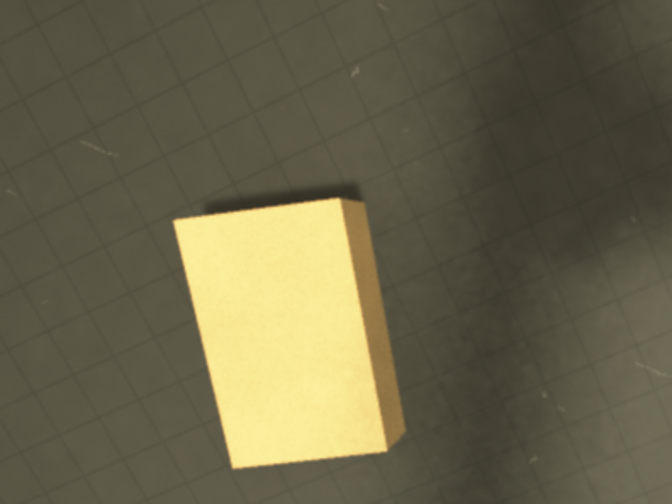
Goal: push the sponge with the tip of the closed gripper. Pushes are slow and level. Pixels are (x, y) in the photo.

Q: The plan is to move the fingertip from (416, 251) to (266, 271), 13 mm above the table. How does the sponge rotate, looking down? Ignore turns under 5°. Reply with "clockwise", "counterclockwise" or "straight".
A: counterclockwise

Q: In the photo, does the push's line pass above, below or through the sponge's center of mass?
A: Above it

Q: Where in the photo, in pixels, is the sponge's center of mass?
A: (299, 334)

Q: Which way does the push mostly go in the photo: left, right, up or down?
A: left
